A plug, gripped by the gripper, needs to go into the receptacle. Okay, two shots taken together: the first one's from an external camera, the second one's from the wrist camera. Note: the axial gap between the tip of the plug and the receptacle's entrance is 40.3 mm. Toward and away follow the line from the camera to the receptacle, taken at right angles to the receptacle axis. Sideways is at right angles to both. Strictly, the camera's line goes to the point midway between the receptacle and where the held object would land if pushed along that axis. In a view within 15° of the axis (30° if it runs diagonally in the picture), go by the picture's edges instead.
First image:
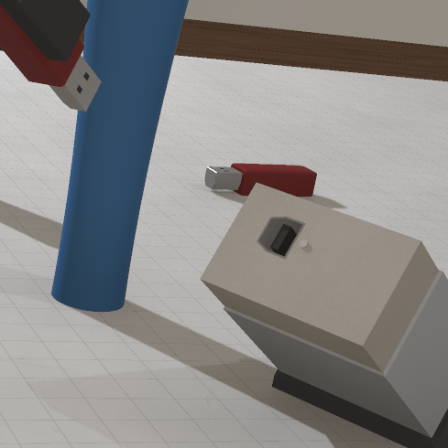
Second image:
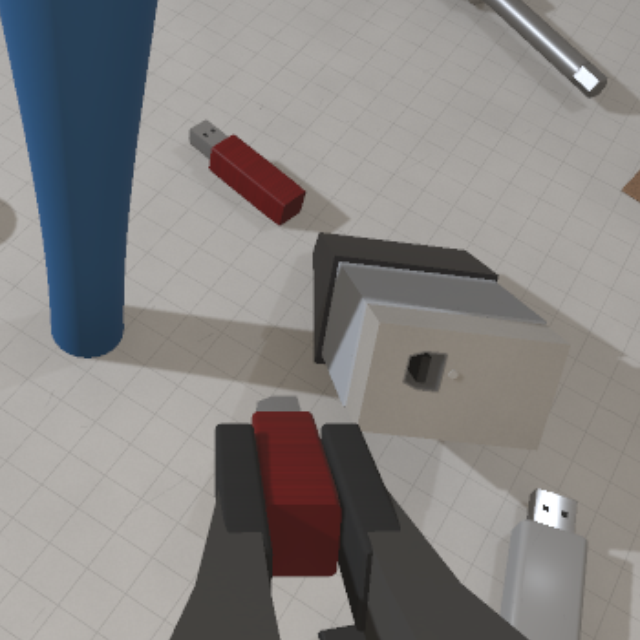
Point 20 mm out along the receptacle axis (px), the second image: (448, 404)
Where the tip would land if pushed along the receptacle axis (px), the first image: (154, 180)

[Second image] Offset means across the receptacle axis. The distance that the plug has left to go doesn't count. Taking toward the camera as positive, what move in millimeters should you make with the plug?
-23.2 mm

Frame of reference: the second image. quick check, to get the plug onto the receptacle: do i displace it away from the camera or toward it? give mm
away from the camera, 23.2 mm
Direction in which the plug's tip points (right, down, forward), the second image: [-0.01, -0.39, 0.92]

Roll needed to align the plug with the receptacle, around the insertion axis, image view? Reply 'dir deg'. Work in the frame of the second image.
cw 7

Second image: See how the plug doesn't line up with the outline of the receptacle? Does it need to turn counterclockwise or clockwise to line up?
clockwise
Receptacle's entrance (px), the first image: (279, 235)
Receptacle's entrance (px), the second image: (424, 371)
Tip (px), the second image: (276, 415)
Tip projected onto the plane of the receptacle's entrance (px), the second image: (260, 345)

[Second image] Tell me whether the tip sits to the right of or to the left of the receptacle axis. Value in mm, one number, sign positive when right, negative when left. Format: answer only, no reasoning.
-30.9

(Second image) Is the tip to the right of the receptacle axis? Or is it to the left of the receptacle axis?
Left
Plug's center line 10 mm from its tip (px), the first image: (61, 69)
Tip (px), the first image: (81, 94)
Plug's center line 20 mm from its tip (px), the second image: (285, 460)

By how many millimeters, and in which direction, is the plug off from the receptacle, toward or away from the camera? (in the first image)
35.7 mm away from the camera

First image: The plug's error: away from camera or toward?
Away from the camera.

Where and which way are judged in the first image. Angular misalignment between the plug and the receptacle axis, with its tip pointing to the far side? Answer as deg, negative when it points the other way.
-2

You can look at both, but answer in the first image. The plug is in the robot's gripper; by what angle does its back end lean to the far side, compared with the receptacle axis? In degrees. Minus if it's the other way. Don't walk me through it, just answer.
2
